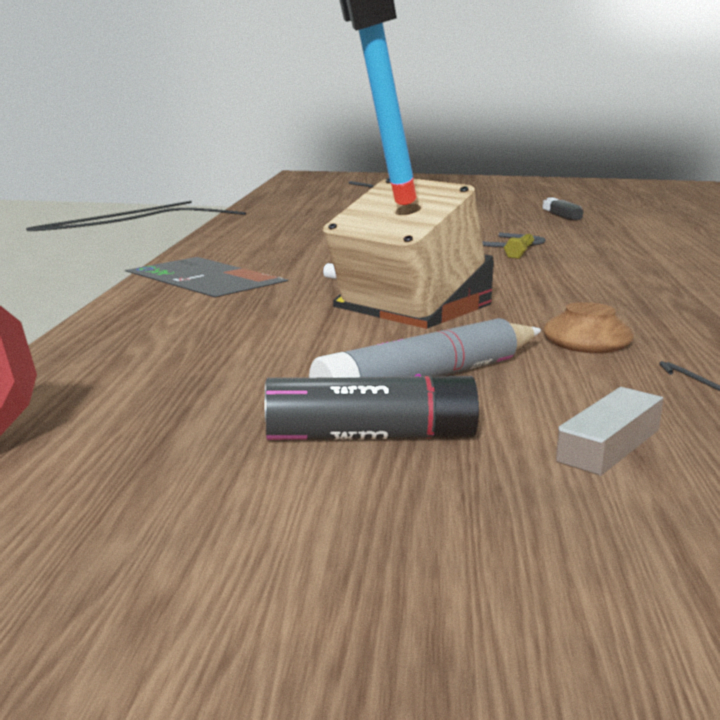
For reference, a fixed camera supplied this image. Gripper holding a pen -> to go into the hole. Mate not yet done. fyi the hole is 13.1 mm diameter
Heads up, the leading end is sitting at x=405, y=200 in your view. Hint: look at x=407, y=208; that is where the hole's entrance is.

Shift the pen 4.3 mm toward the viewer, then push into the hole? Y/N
No. That move goes the wrong way. Move the pen 4.3 mm away from the viewer. Then guide it straight in.
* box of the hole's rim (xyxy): [394, 201, 420, 214]
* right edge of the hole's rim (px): x=420, y=205
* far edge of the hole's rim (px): x=406, y=202
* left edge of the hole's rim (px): x=394, y=210
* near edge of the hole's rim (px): x=408, y=213
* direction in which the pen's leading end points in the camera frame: [0.22, 0.79, 0.57]
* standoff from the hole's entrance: 6.2 mm
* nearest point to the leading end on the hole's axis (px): x=405, y=196
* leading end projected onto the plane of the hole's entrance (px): x=408, y=211
